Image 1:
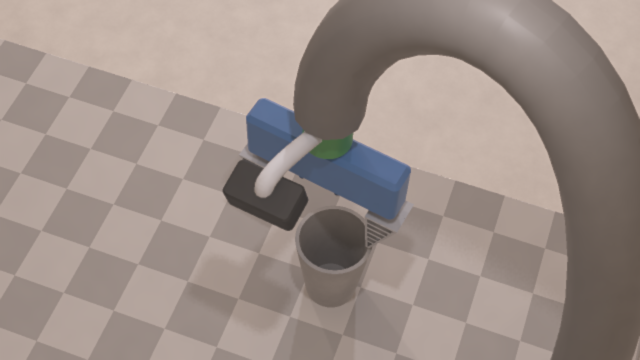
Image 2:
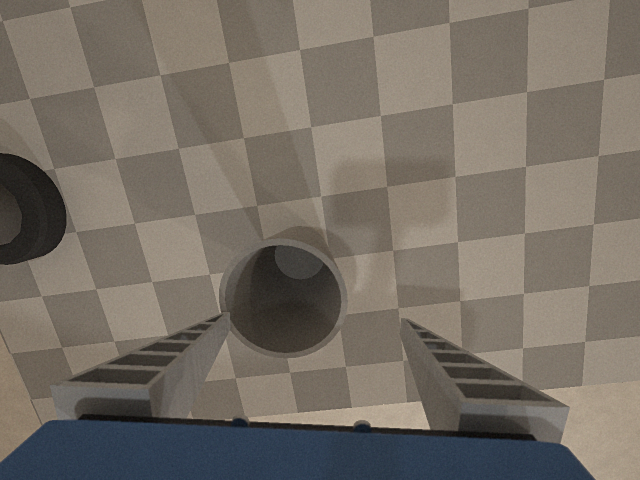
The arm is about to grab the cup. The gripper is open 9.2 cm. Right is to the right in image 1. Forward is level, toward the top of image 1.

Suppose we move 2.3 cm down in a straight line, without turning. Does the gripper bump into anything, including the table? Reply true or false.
true
